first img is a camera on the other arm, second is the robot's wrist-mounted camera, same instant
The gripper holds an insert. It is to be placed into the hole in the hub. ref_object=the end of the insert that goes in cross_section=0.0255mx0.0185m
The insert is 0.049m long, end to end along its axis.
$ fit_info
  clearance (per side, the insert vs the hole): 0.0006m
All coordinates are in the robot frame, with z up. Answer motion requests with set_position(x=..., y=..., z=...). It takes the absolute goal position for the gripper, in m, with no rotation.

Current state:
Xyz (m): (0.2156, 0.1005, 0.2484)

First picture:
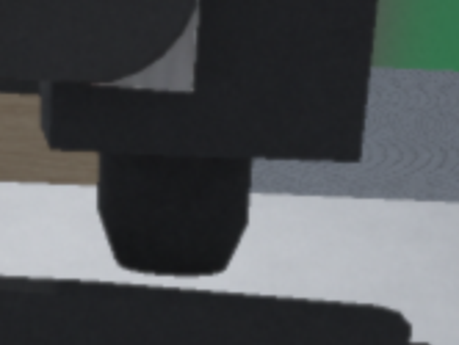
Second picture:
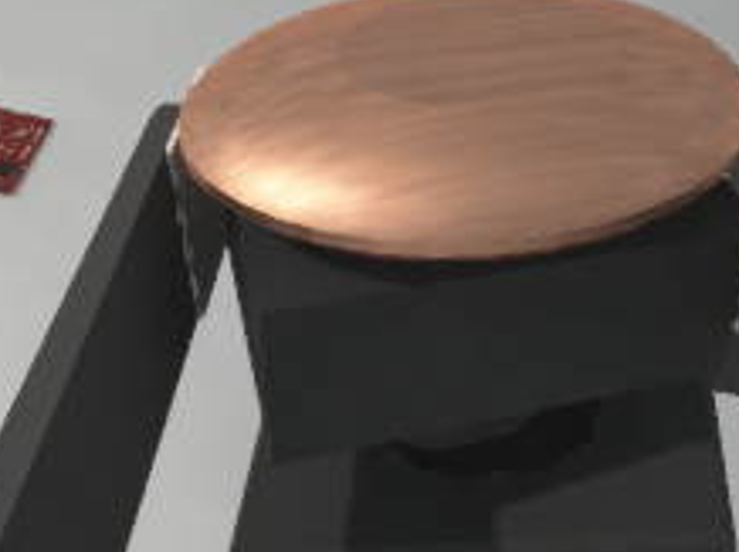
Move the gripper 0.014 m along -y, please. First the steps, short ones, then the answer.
Now at (0.2156, 0.1005, 0.2484)
Move by (0.0000, -0.0140, 0.0000)
x: 0.2156 + 0.0000 = 0.2156
y: 0.1005 - 0.0140 = 0.0865
z: 0.2484 + 0.0000 = 0.2484
Answer: set_position(x=0.2156, y=0.0865, z=0.2484)
